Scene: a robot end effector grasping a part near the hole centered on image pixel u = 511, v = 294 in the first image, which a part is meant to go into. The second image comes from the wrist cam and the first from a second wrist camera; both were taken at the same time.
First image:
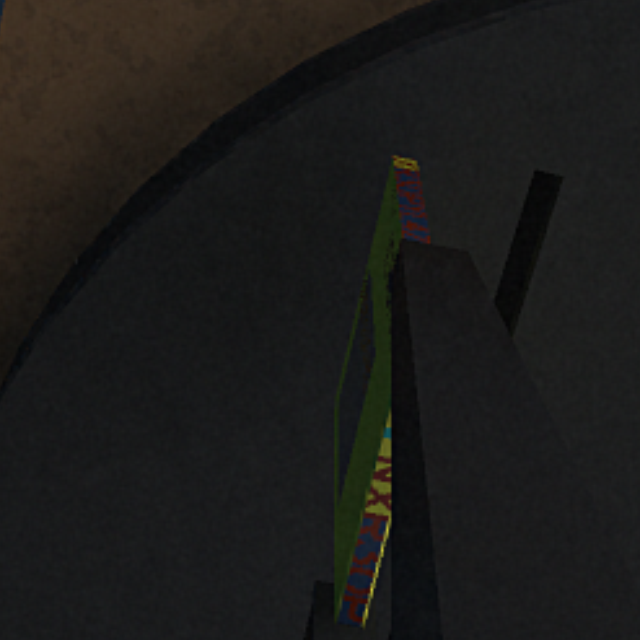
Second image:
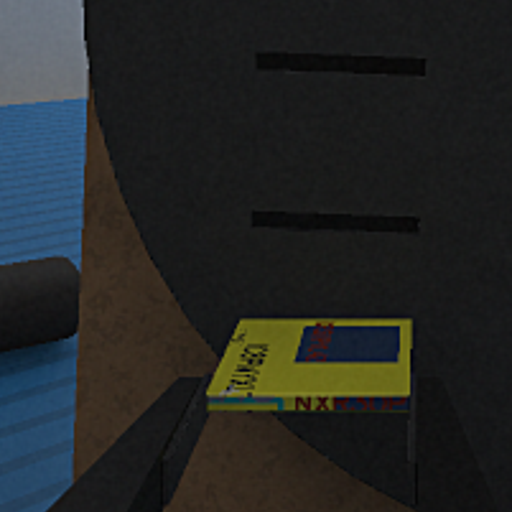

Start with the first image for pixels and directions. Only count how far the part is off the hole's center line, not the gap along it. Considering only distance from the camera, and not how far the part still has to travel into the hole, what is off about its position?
It is too close to the camera
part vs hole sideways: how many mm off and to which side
12.0 mm, left
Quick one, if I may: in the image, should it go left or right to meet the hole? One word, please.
right
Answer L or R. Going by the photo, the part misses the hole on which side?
L
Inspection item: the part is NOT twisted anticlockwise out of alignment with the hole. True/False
False
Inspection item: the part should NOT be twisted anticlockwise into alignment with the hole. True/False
True
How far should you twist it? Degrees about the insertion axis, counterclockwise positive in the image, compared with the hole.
-2
